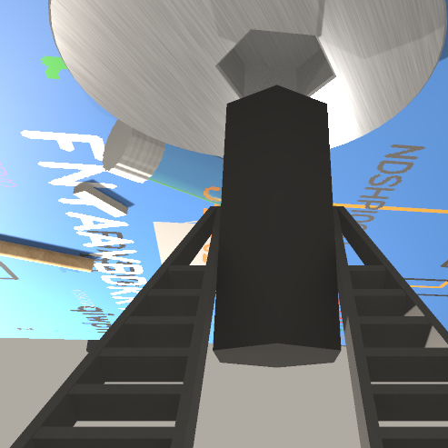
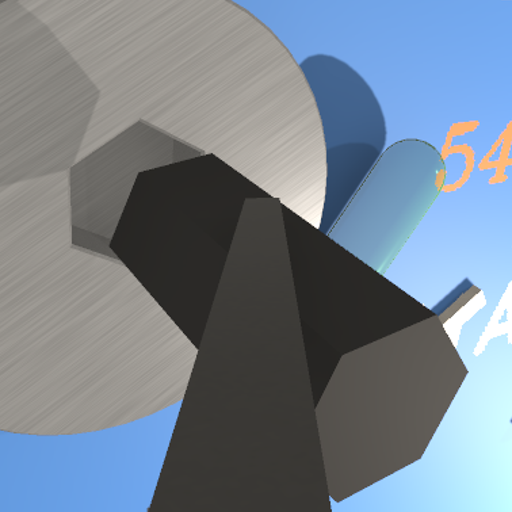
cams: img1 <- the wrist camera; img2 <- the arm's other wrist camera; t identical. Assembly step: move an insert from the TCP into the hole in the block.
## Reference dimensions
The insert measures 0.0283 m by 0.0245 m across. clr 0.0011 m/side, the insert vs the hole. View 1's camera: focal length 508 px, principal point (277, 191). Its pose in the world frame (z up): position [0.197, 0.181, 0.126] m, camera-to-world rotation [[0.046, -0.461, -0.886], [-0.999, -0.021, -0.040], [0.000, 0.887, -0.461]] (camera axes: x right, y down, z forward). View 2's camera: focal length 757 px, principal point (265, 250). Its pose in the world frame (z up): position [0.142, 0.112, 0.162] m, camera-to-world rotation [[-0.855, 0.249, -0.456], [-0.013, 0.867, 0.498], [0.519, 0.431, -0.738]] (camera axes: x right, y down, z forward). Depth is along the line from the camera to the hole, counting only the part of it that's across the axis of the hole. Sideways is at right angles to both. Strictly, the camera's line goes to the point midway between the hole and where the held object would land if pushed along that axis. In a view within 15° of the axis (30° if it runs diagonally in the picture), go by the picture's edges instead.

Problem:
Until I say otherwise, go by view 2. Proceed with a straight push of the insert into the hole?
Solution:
No. Twist the insert 22° counterclockwise, as seen from its tail end. Shift the insert 2.0 mm down in the image and 1.3 mm closer to the camera. Then slide it straight in.
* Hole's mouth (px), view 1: (276, 71)
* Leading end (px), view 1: (277, 120)
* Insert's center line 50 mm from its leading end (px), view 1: (277, 315)
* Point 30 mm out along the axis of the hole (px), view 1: (276, 169)
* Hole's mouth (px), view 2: (139, 198)
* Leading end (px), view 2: (181, 224)
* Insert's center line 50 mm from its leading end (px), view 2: (345, 375)
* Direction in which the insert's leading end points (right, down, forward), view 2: [-0.52, -0.43, 0.74]
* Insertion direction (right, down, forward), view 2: [-0.52, -0.43, 0.74]
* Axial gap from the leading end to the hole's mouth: 14.2 mm
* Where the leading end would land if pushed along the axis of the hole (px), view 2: (150, 194)
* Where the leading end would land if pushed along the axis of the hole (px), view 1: (277, 77)
